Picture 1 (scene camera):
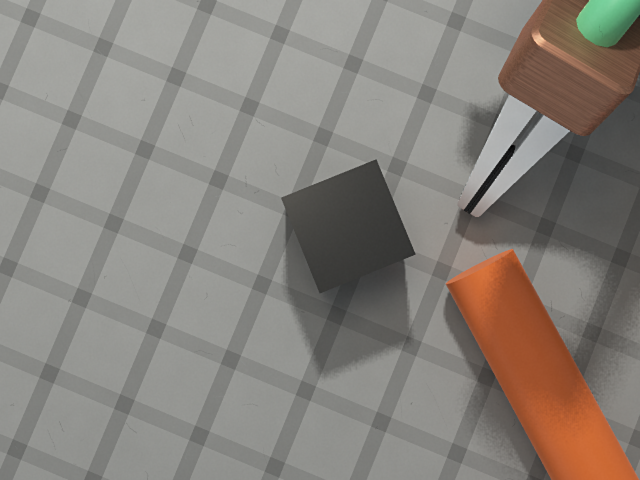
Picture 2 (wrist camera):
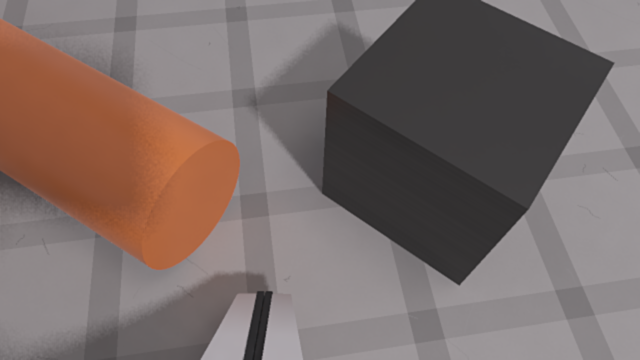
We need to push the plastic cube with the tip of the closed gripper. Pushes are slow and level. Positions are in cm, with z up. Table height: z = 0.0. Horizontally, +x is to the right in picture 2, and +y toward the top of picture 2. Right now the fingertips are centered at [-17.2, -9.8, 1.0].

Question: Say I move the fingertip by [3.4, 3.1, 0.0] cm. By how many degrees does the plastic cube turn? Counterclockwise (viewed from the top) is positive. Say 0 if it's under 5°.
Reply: 0

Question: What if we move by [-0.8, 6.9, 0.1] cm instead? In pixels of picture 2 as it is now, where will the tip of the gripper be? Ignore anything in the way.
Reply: [249, 69]
